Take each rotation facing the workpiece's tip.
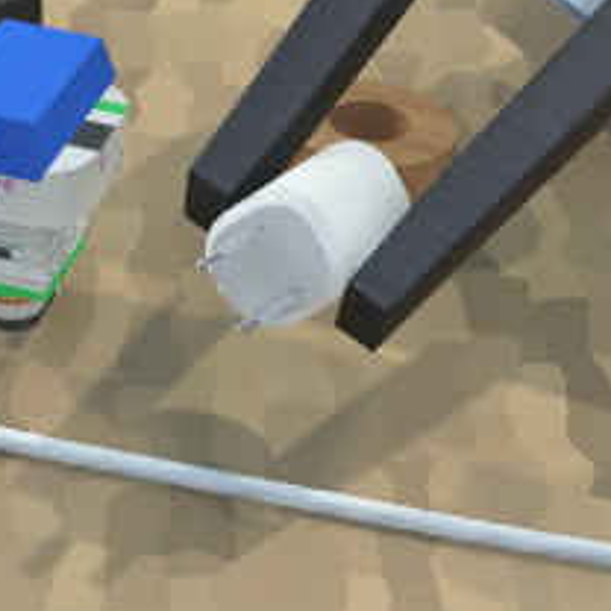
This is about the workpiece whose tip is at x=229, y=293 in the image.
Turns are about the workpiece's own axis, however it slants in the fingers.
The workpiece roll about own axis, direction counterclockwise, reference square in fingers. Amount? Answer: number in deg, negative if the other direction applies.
-27.8
